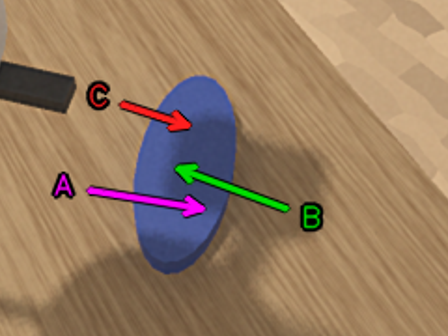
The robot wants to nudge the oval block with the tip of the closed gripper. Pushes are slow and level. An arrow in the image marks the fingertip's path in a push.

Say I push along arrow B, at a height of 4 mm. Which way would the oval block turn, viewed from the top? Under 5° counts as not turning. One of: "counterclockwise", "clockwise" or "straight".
straight
